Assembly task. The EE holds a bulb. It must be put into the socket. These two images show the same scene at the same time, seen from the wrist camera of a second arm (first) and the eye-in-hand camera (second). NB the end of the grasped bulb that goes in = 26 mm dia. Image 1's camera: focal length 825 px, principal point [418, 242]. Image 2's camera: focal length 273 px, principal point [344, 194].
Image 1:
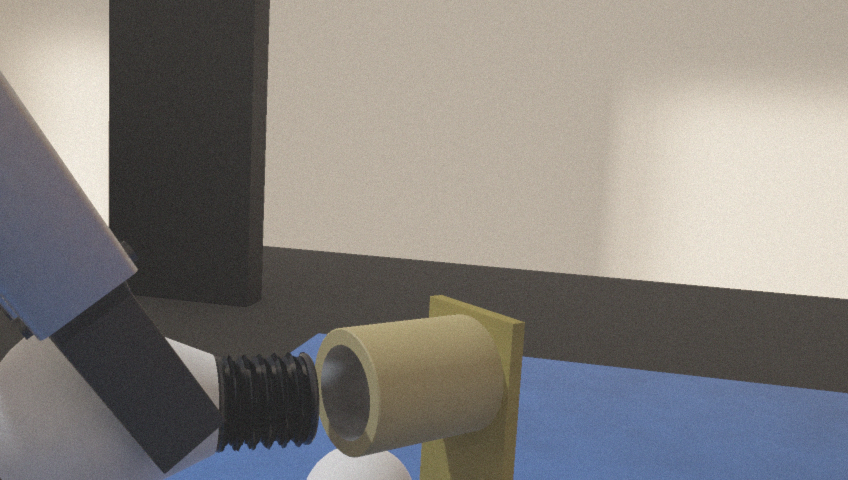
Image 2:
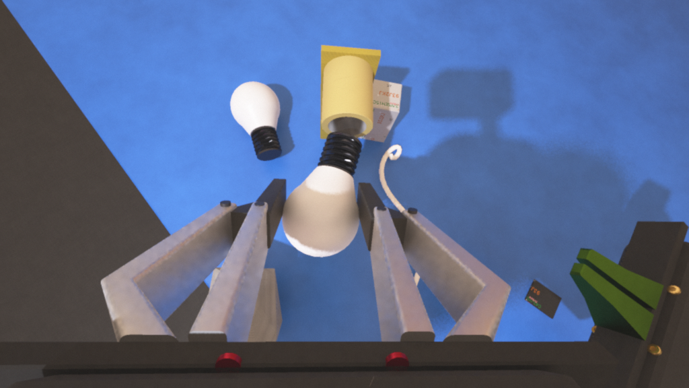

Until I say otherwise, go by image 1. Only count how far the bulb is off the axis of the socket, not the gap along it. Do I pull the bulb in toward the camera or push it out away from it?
Pull it in toward the camera, 1.4 mm.
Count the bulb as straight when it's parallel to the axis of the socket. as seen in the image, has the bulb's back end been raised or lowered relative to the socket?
it's been raised.
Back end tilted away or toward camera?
away
